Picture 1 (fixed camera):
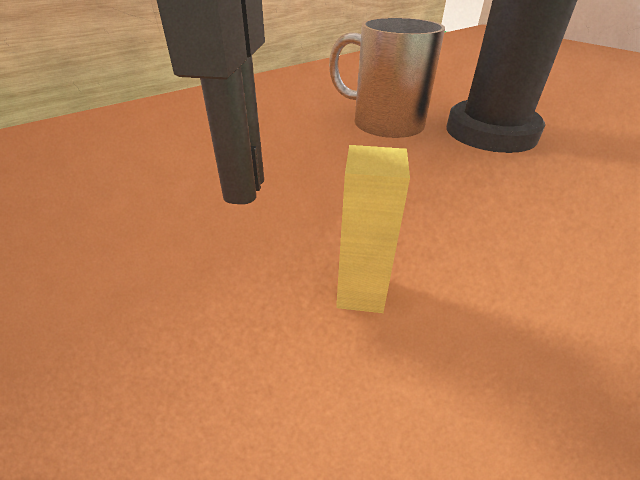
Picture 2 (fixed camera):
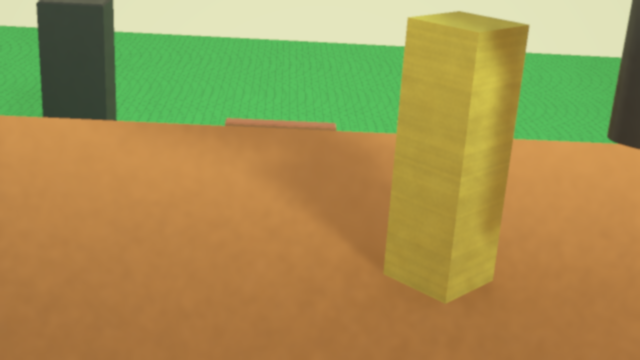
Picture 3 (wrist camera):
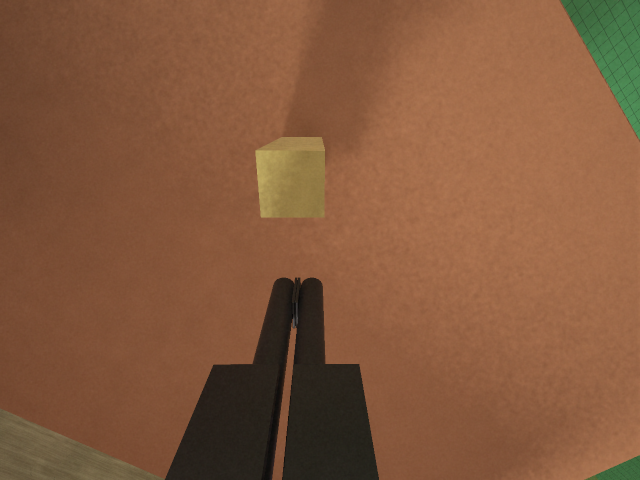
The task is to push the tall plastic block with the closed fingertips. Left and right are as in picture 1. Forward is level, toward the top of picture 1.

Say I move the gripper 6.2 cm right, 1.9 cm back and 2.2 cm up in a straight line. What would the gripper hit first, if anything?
The tall plastic block
